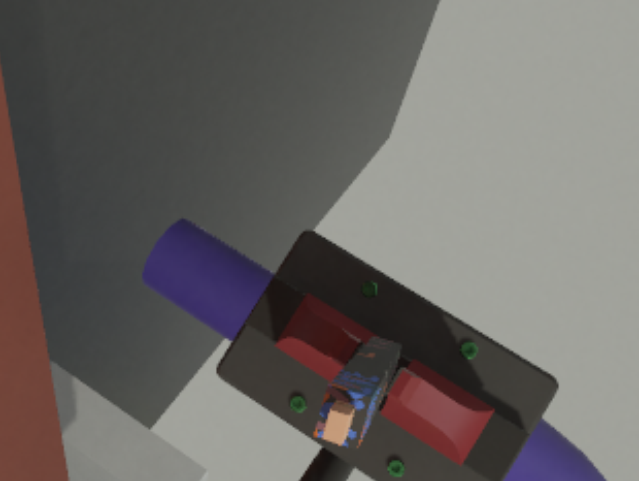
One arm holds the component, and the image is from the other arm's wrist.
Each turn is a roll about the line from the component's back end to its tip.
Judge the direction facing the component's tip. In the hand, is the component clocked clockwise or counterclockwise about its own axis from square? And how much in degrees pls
Counterclockwise, 15°
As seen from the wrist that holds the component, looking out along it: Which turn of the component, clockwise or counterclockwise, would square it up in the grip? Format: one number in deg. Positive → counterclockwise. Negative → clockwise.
15
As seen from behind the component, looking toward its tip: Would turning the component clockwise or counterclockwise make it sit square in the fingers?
Counterclockwise
